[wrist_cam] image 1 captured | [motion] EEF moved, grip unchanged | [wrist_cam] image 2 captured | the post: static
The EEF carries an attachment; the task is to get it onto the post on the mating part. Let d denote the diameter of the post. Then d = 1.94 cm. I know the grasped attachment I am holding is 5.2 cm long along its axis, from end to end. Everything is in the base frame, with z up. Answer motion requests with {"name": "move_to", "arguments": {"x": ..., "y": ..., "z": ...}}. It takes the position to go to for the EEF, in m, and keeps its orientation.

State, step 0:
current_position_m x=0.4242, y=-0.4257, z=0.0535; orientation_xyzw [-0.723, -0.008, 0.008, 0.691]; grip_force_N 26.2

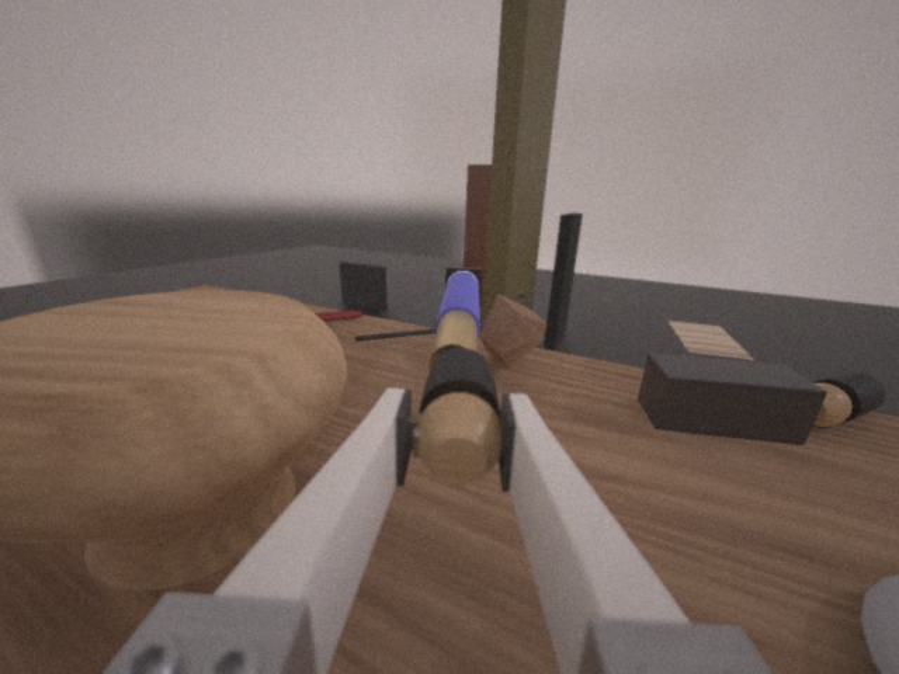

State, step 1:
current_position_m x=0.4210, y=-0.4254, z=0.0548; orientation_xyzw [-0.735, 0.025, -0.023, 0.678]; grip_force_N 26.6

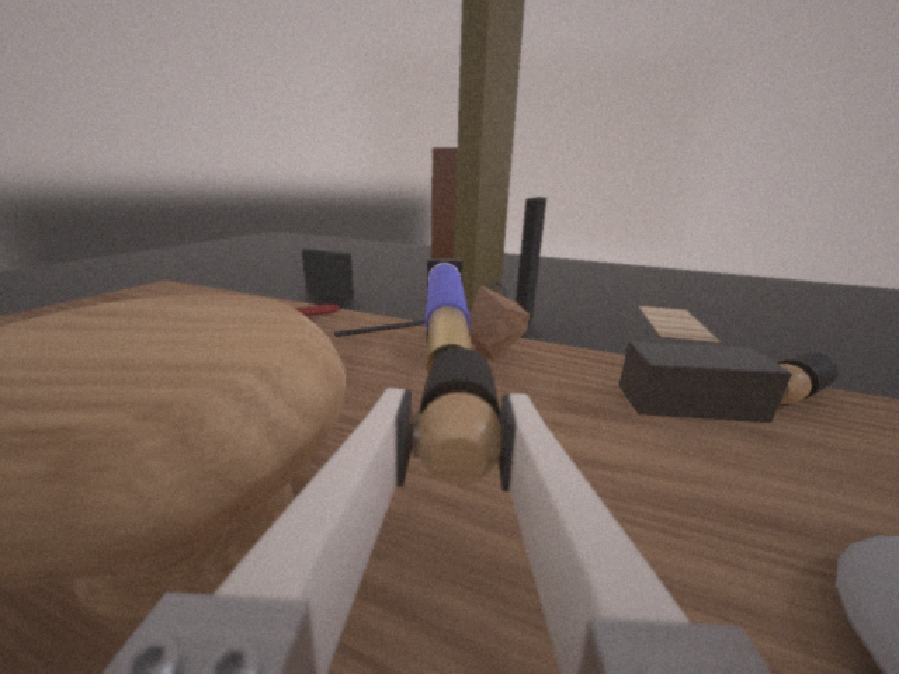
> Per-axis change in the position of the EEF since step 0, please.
x=-0.0032, y=0.0003, z=0.0013

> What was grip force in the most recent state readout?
26.6 N
